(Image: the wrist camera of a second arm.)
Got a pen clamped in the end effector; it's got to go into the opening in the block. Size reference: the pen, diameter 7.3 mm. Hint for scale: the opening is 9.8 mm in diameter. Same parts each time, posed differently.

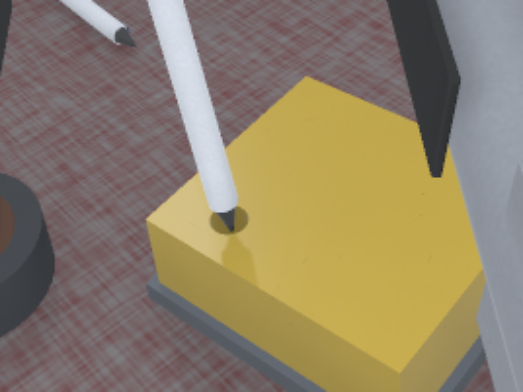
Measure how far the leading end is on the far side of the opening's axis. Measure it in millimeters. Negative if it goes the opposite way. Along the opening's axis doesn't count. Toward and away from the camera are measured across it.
-4.1

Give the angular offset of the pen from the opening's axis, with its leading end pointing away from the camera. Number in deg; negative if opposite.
-6
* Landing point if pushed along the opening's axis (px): (232, 231)

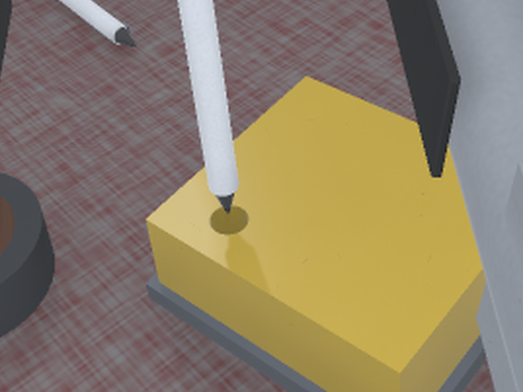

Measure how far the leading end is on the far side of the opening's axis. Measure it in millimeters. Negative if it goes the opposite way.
0.0

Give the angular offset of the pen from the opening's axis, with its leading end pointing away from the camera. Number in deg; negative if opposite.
0
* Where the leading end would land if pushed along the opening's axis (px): (229, 219)

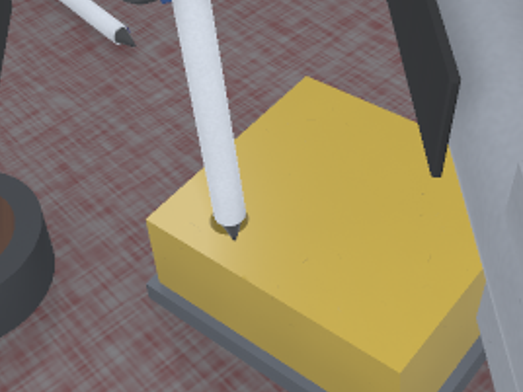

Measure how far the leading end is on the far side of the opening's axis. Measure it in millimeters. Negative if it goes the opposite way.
-12.5

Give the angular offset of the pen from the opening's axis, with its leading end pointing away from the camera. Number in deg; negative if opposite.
+3
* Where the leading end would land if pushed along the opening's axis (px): (237, 257)

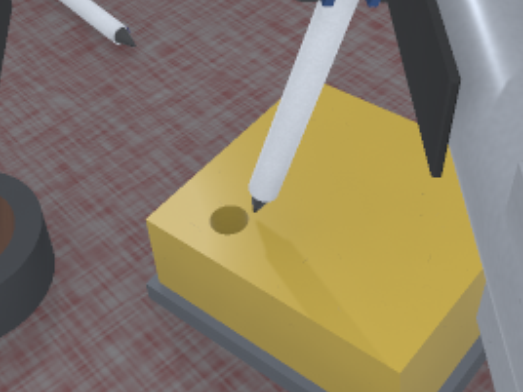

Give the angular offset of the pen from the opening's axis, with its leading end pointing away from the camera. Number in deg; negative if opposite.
+10
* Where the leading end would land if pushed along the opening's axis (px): (255, 216)

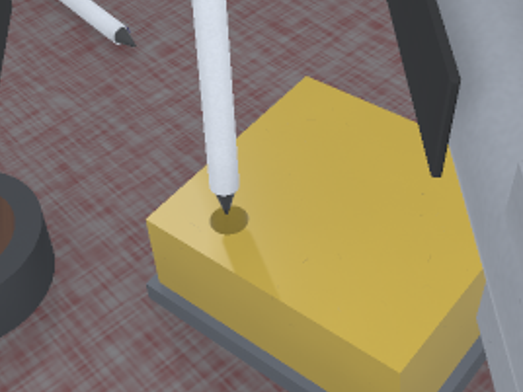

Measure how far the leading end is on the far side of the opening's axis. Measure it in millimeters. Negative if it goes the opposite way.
+2.0

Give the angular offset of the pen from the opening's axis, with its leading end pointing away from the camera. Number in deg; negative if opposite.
-2
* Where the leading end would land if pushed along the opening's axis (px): (226, 214)

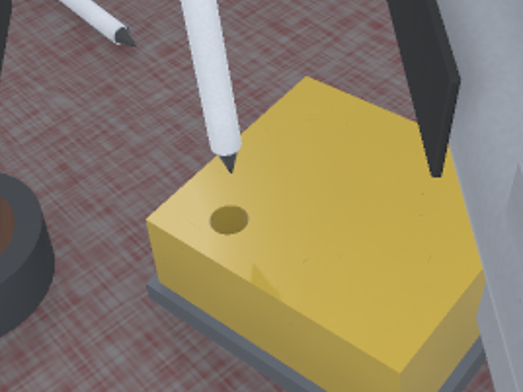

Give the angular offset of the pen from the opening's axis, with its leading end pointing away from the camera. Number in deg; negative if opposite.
+2
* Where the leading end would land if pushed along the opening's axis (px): (238, 218)

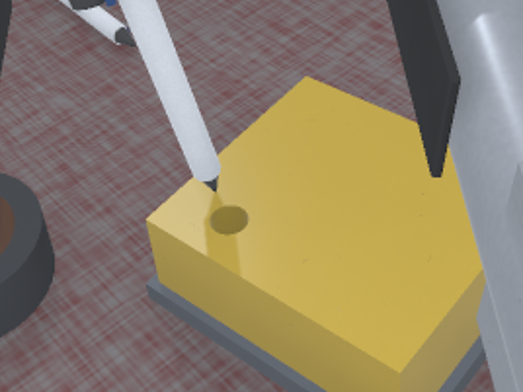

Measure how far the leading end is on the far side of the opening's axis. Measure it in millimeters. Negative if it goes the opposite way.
+10.4

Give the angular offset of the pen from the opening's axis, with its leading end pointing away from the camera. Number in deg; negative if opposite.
+9
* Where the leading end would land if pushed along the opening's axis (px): (215, 191)

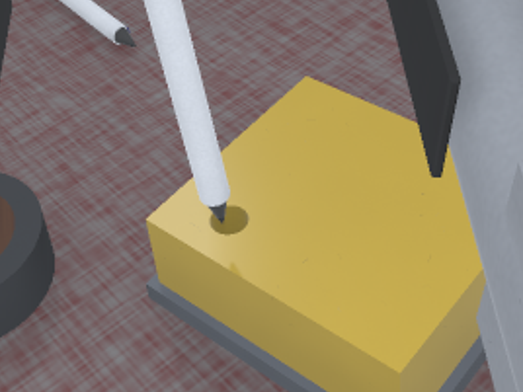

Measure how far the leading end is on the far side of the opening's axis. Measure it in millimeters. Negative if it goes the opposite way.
-7.1

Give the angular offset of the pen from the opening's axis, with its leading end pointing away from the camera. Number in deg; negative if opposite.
0
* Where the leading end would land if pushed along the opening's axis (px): (225, 242)
